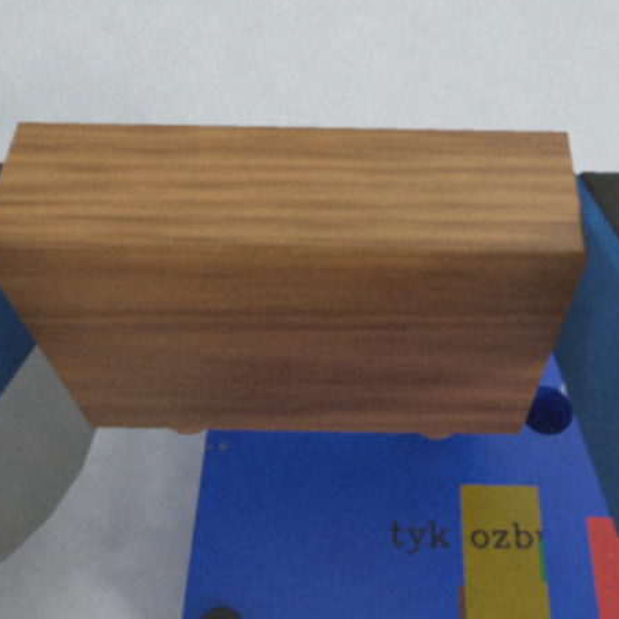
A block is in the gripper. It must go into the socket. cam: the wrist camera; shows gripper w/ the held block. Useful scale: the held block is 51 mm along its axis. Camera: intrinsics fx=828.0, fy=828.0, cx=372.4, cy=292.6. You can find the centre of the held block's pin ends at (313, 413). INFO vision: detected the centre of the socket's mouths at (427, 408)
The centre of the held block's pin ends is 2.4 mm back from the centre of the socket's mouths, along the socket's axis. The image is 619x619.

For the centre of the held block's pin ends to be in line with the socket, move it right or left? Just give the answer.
right
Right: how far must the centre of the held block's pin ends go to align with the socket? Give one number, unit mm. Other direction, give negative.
+16.9
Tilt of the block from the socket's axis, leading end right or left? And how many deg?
0°
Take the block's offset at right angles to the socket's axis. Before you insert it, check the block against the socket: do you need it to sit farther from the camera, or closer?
Farther
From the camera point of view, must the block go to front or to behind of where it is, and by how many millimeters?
To behind, 2.4 mm
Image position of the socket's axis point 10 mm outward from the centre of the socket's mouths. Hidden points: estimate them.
(431, 376)
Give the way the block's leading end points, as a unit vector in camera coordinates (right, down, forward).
[-0.01, 0.55, 0.83]
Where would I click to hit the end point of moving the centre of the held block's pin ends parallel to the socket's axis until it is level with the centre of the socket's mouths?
(313, 420)
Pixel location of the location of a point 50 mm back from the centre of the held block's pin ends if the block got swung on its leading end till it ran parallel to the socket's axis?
(286, 188)
